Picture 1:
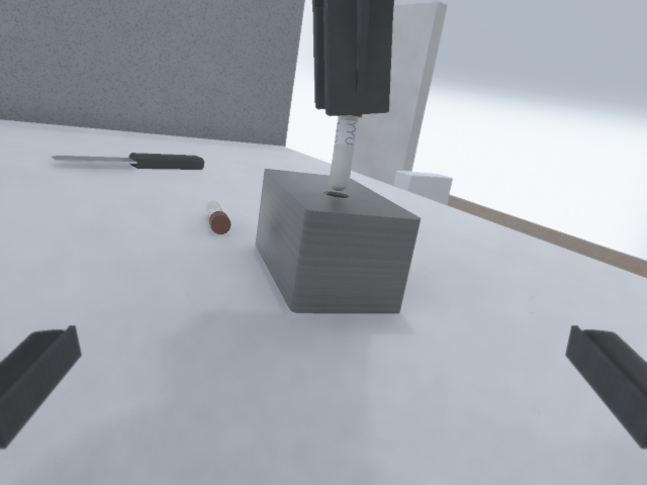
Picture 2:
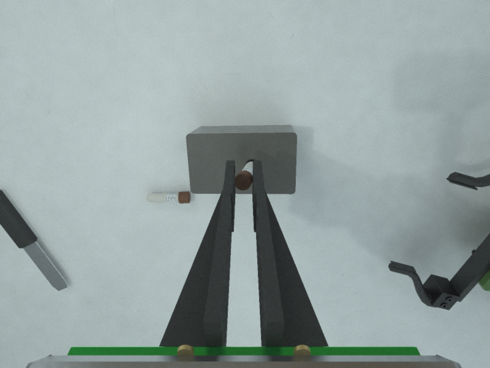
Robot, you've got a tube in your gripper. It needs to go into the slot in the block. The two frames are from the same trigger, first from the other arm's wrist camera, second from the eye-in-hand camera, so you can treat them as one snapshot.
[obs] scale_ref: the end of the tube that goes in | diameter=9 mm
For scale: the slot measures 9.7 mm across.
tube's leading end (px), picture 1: (337, 190)
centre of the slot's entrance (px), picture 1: (336, 194)
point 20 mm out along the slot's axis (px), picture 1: (344, 149)
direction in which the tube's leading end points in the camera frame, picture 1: [-0.14, 0.97, 0.20]
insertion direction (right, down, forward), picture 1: [-0.16, 0.95, 0.29]
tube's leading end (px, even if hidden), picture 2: (252, 166)
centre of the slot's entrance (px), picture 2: (252, 165)
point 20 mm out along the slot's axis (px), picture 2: (250, 173)
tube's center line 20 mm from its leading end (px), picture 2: (247, 173)
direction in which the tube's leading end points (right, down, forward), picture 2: [0.18, -0.31, 0.94]
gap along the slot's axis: 2 mm
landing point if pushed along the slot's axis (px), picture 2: (252, 165)
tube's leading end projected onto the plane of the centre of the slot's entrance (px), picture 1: (337, 194)

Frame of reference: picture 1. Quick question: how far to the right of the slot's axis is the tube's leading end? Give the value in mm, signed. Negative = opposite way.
0

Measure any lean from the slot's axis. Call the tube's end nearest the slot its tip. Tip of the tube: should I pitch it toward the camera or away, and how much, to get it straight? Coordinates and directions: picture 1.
Away, 5°

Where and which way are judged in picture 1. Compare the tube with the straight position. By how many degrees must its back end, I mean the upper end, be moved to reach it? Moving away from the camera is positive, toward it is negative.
-5°
